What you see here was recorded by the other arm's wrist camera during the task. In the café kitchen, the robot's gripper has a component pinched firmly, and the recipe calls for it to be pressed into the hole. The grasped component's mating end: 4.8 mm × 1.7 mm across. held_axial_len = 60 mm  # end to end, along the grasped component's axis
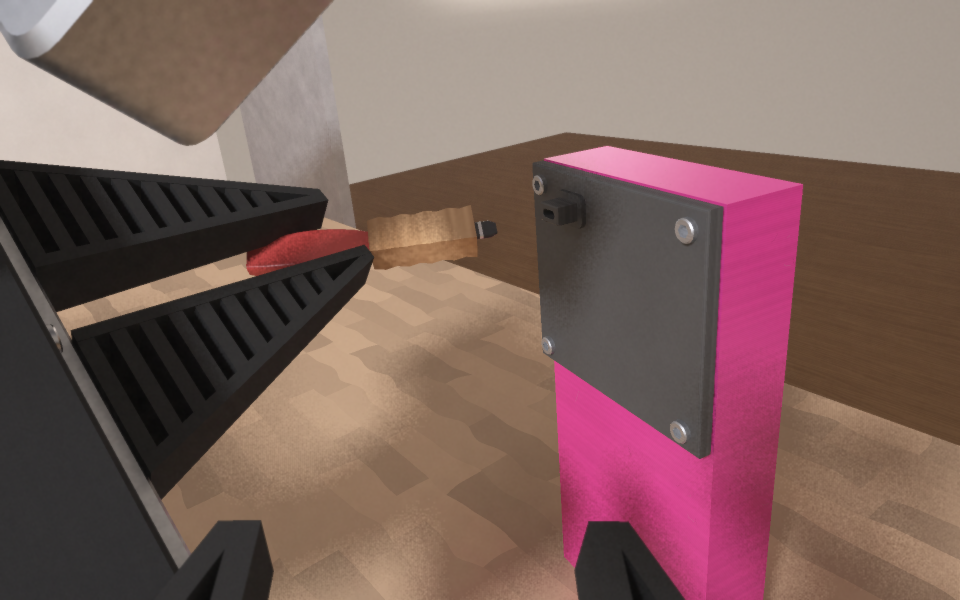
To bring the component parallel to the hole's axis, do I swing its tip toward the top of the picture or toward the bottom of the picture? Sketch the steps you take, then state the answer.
Tip at (496,228)
50 mm back along its center line: (290,255)
If it were straight, that would be at (293,276)
The difference has a component of 22.2 px toward the top of the picture
At about 4.43 px/mm, that's 22.2 / 4.43 = 5.0 mm
Its tail end leans asin(5.0 / 50) = 6° that way, so its tip points toward the bottom of the picture
Answer: up

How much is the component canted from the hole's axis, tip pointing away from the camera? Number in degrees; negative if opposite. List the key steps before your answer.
If it were straight, the component would be seen about 63° from end-on
It's seen about 84° from end-on
Its tail end leans 84 - 63 = 21° further from the camera, so its tip points nearer to the camera
Answer: -21

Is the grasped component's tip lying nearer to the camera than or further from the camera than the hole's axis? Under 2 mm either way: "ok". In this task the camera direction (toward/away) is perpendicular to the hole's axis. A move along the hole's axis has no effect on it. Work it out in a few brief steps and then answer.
Tip at (496,228), hole at (548,214)
Gap along the axis ≈ 21.7 mm
Pushed straight in, it lands at (569,210)
Its miss has a component of 21.7 px nearer to the camera
Scale that way ≈ 2.02 px/mm
Offset = 21.7 / 2.02 = 10.7 mm
Answer: nearer

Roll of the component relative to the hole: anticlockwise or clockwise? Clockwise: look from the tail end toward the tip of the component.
clockwise
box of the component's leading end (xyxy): [495, 222, 497, 233]
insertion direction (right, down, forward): [0.88, -0.25, 0.40]
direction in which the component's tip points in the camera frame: [0.99, -0.14, 0.06]
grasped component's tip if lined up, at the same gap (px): (477,230)
